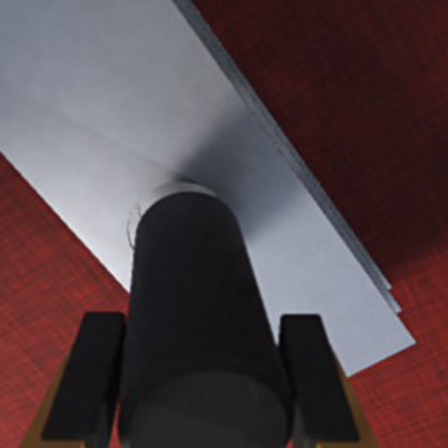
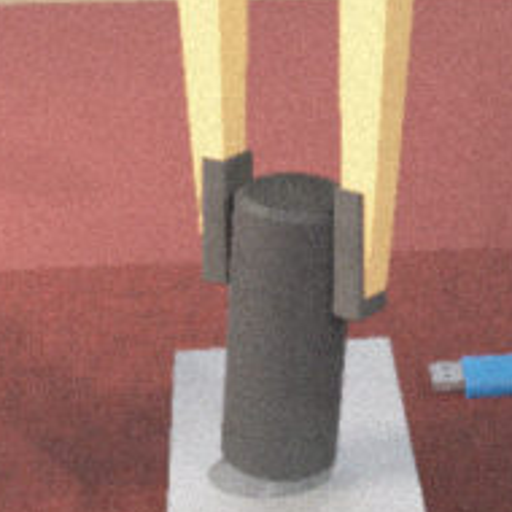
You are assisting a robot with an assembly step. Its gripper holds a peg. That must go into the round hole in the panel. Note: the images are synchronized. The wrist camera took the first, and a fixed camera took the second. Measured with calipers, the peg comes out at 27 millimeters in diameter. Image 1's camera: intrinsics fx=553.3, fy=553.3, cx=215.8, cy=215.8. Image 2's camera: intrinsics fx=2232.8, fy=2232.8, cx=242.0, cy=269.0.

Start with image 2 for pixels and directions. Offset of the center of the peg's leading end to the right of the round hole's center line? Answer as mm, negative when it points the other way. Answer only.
2.0

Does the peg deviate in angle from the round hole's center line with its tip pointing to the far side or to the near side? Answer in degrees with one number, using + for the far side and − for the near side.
5

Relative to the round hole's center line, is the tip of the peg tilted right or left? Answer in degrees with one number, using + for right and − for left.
-7

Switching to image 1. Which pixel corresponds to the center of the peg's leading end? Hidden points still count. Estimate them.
[188, 237]

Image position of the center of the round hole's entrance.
[182, 233]

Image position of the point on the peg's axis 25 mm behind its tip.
[193, 289]

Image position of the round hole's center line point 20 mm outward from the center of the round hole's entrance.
[172, 272]

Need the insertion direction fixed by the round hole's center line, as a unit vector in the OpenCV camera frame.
[0.05, -0.41, 0.91]

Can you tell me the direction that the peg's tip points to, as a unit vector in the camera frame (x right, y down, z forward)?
[-0.09, -0.41, 0.91]

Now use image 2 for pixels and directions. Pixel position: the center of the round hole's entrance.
[270, 471]

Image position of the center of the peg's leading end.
[278, 457]

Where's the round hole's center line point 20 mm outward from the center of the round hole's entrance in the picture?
[265, 391]

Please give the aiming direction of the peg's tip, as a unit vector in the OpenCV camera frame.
[-0.06, 0.91, 0.40]

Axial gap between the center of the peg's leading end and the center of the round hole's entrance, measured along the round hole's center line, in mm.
3.6 mm

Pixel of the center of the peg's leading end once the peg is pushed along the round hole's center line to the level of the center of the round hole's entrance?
[279, 472]

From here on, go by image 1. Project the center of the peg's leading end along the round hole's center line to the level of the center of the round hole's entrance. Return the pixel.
[189, 231]

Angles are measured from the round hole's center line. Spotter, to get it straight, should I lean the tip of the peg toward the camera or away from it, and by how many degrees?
Toward the camera, 2°

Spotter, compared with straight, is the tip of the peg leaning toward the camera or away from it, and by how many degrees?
Away from the camera, 2°

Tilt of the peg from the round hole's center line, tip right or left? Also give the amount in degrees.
8 deg left

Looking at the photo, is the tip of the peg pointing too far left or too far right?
It's pointing too far left.
